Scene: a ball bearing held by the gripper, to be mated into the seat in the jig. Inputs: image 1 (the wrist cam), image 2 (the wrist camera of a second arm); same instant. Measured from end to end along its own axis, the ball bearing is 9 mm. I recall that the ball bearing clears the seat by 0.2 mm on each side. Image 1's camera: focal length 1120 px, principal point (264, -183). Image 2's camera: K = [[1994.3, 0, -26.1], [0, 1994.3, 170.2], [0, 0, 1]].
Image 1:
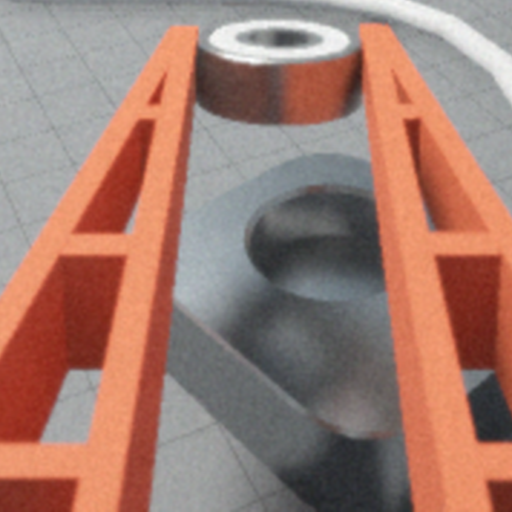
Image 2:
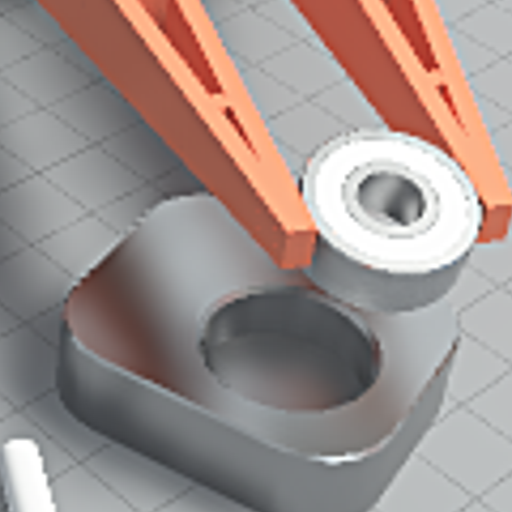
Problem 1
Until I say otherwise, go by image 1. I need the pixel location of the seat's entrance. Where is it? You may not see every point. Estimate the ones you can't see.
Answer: (332, 237)

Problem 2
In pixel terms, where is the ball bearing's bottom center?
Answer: (278, 98)

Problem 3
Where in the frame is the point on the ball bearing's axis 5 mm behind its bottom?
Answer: (279, 62)

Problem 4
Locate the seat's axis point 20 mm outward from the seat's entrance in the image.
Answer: (334, 113)

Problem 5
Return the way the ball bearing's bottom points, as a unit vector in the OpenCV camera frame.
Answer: [-0.02, 1.00, 0.06]

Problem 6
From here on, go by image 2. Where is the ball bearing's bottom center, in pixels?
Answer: (375, 238)

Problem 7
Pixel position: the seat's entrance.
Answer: (288, 345)

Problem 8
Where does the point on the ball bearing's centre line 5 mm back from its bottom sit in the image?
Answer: (384, 215)

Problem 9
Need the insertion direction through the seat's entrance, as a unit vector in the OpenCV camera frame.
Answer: [-0.05, 0.79, 0.62]

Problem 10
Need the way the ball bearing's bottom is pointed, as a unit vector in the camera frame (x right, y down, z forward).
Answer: [-0.08, 0.62, 0.78]

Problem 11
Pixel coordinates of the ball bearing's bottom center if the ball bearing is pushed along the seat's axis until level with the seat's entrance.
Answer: (348, 353)

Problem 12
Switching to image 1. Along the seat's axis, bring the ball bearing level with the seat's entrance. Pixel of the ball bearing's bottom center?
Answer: (279, 224)

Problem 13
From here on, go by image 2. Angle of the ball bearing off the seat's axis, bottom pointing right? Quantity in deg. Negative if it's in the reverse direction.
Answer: -5.4

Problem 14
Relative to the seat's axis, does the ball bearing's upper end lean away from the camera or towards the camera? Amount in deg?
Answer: Towards, 12.4°

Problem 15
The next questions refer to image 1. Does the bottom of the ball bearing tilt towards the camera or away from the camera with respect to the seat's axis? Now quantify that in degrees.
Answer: Towards, 13.5°

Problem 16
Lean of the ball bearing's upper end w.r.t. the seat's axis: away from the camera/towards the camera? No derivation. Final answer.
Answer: Away

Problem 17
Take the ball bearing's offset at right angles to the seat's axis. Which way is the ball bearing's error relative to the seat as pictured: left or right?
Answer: Left

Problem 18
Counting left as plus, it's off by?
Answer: 7.7 mm

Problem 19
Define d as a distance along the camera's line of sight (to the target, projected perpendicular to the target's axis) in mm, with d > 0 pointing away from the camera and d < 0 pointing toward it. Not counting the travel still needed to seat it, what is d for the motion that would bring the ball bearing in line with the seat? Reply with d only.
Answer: -2.9

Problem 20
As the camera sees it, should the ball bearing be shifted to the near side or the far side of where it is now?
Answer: the near side
